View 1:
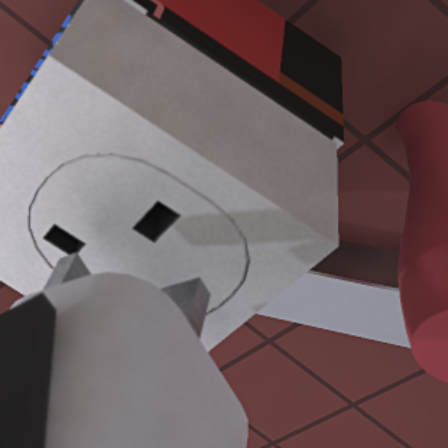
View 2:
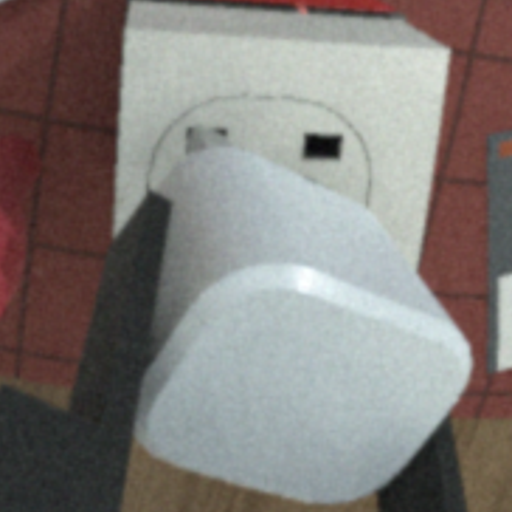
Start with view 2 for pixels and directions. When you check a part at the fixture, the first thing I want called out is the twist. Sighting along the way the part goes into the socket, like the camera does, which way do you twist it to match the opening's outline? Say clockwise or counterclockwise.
counterclockwise
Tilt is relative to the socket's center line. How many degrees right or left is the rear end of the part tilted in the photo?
3.4° right.
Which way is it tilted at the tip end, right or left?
left
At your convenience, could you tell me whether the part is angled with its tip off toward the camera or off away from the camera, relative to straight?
Toward
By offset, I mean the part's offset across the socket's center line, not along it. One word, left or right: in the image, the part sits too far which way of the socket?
left
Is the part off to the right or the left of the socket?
It's off to the left.
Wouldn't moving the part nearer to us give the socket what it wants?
No
